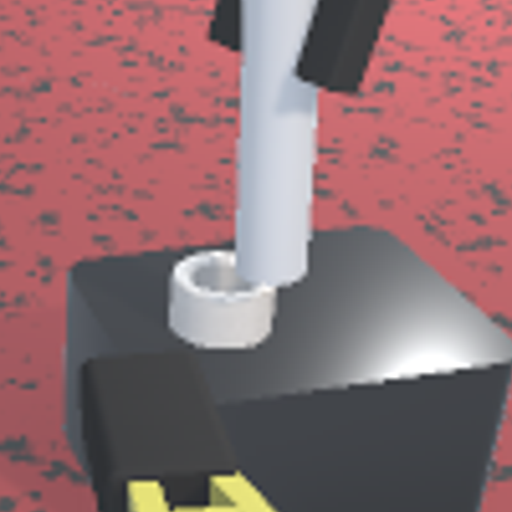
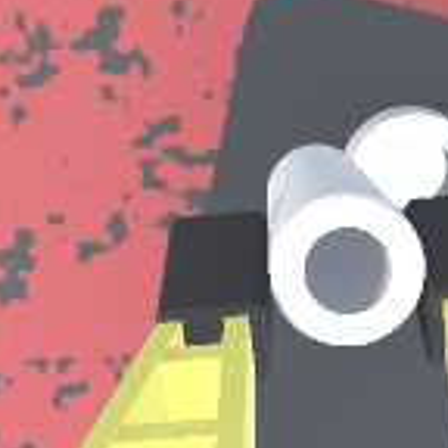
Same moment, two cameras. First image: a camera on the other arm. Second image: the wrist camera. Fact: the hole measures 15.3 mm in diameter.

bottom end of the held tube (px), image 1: [270, 269]
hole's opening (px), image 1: [224, 274]
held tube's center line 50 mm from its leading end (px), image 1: [282, 39]
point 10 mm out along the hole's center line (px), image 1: [228, 234]
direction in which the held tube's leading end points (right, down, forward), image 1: [0.07, 0.83, 0.56]
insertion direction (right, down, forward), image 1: [0.00, 0.83, 0.56]
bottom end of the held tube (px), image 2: [317, 194]
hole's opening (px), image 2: [416, 187]
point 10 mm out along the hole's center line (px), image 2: [422, 199]
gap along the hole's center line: 9 mm
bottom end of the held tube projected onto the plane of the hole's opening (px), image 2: [316, 185]
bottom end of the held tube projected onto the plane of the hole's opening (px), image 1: [266, 304]

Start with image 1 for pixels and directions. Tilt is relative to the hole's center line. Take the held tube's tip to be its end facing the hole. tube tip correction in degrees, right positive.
-4

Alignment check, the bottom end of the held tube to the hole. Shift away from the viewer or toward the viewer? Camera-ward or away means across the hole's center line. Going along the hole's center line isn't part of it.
away

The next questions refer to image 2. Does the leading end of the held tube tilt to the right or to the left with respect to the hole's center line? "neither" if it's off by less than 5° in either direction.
neither

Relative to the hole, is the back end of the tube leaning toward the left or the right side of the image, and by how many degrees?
Toward the right side, 2 degrees
